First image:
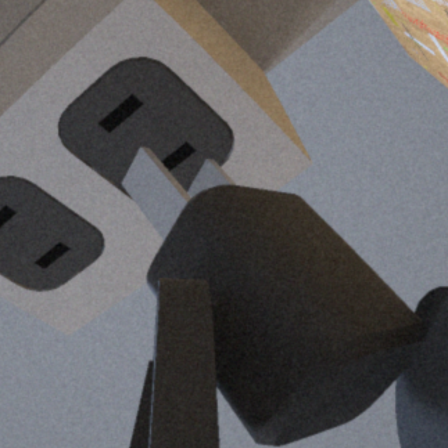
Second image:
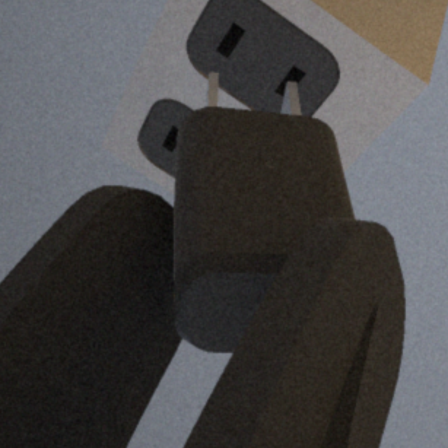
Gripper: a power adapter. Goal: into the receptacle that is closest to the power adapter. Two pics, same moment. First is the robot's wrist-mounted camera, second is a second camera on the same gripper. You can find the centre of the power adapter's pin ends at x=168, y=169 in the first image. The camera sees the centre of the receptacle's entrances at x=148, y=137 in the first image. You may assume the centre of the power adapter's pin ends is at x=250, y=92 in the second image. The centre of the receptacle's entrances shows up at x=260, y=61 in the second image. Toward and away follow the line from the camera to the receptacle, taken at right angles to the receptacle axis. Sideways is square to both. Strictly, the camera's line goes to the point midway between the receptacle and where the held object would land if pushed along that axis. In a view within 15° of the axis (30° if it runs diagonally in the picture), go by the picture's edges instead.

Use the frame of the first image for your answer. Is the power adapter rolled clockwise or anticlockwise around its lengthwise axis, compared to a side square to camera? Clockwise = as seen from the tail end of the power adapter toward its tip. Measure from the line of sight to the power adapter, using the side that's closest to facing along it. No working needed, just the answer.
anticlockwise
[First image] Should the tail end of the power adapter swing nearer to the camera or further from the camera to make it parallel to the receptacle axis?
nearer
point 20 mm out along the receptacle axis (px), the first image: x=163, y=220
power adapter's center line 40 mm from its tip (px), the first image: x=342, y=378
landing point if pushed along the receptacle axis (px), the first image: x=160, y=134
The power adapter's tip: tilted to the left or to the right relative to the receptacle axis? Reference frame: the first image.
left
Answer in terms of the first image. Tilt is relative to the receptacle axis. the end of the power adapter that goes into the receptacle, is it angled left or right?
left
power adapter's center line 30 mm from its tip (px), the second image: x=261, y=235
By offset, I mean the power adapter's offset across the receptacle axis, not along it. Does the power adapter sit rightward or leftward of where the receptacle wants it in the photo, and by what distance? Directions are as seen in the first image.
Rightward, 2 mm
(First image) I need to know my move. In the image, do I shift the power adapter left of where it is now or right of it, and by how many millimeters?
Left of it, 2 mm
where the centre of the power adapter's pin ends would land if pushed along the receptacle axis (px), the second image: x=269, y=58
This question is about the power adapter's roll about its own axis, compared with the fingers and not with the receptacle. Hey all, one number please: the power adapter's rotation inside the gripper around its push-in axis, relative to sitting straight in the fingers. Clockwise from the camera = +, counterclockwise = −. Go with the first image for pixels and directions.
27.4°
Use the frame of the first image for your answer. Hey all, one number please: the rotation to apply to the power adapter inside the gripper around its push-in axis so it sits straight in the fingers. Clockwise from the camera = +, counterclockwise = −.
-27.4°
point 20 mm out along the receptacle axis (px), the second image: x=217, y=139
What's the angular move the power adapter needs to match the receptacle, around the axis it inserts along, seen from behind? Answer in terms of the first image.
18.8 degrees clockwise
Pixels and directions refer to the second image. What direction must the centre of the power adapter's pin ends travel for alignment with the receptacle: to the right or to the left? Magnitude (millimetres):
left, 1 mm
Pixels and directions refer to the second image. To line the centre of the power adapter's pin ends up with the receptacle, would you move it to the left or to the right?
left
